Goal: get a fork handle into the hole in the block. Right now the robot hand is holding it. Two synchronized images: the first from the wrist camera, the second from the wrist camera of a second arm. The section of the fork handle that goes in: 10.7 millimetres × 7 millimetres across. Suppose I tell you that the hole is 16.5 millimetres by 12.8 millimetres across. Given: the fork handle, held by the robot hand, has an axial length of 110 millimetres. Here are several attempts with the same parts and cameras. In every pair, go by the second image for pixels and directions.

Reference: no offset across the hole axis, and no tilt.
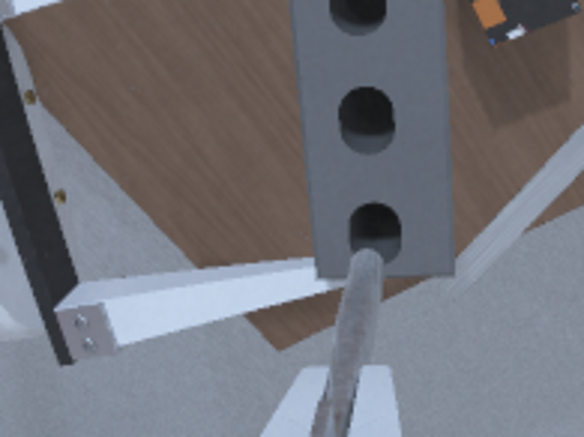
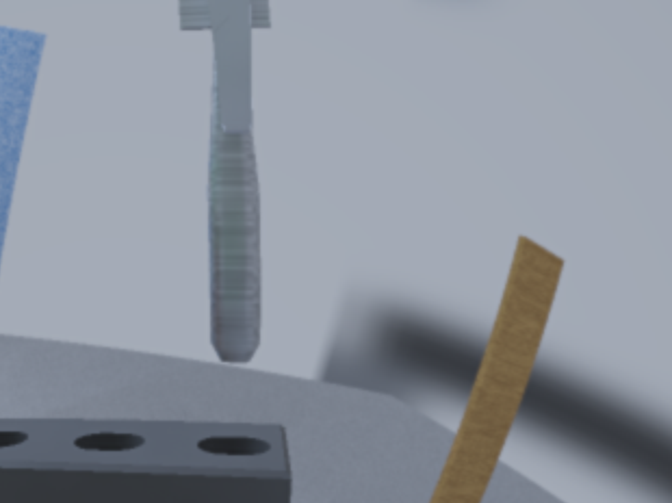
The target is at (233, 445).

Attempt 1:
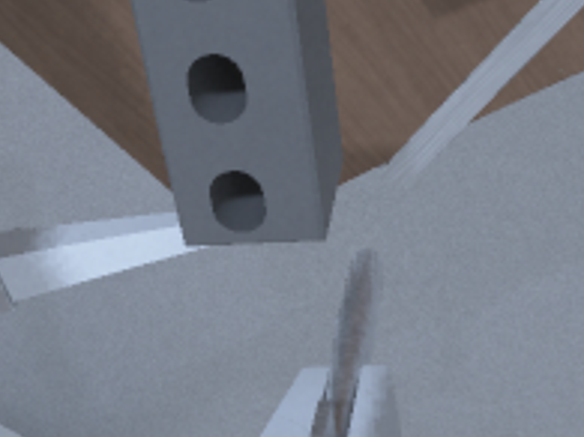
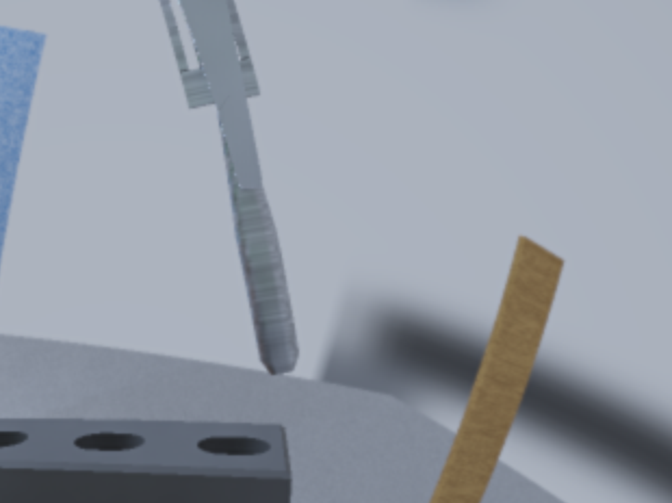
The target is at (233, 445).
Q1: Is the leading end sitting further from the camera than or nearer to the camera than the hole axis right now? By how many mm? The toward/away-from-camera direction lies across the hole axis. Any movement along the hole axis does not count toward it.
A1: further, 30 mm
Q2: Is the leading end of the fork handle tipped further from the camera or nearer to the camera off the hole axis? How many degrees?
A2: nearer, 0.3 degrees
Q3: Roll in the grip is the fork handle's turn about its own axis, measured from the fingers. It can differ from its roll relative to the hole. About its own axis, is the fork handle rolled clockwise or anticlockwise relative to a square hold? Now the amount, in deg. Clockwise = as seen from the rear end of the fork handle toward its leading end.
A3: clockwise, 0.1 degrees
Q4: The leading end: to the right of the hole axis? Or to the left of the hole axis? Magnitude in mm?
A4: right, 11 mm
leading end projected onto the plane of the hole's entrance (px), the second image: (280, 411)
